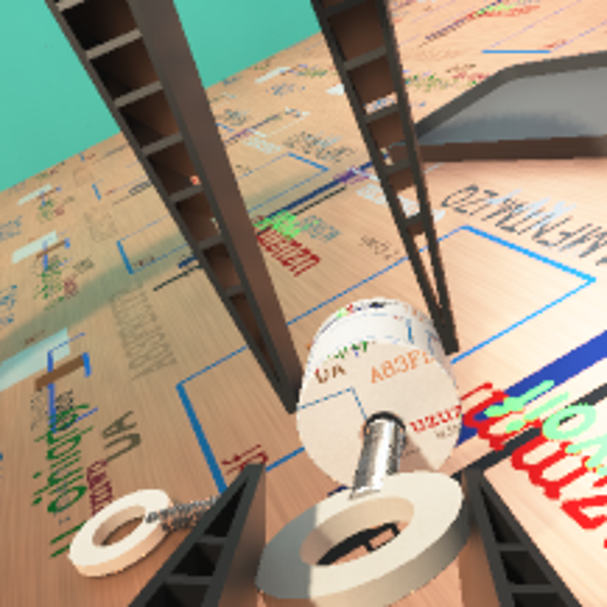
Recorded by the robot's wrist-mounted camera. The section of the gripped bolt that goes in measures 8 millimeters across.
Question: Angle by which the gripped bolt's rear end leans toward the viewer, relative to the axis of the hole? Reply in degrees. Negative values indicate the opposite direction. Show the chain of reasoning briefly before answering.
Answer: Tip at (384,435)
50 mm back along its center line: (358,561)
If it were straight, that would be at (387,569)
The difference has a component of 7.4 px toward the viewer
At about 5.74 px/mm, that's 7.4 / 5.74 = 1.3 mm
Its rear end leans asin(1.3 / 50) = 1° that way, so its tip points away from the viewer
Final answer: 1

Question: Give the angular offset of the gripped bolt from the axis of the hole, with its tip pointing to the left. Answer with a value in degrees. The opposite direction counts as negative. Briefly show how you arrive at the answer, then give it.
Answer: Tip at (384,435)
50 mm back along its center line: (358,561)
If it were straight, that would be at (387,569)
The difference has a component of 29.1 px to the left
At about 6.57 px/mm, that's 29.1 / 6.57 = 4.4 mm
Its rear end leans asin(4.4 / 50) = 5° that way, so its tip points to the right
Final answer: -5

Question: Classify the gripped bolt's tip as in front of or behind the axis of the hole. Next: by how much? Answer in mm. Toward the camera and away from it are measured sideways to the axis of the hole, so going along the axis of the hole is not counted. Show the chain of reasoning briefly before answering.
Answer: Tip at (384,435), hole at (384,434)
Gap along the axis ≈ 0.5 mm
Pushed straight in, it lands at (384,434)
Its miss has a component of 0.1 px away from the viewer
Scale that way ≈ 4.49 px/mm
Offset = 0.1 / 4.49 = 0.0 mm
Final answer: 0.0 mm

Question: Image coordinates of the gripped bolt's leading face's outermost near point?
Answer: (384,418)

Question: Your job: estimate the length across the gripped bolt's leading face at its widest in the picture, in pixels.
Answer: 38 px

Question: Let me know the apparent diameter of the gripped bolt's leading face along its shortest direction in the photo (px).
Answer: 34 px

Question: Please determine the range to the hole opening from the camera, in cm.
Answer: 18.7 cm

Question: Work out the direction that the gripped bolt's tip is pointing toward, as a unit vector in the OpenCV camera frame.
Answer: [0.10, -0.30, 0.95]

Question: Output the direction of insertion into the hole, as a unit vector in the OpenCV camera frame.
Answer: [0.01, -0.32, 0.95]

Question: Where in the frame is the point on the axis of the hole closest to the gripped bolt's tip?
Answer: (384,435)

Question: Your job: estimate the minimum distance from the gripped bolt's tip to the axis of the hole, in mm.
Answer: 0.1 mm
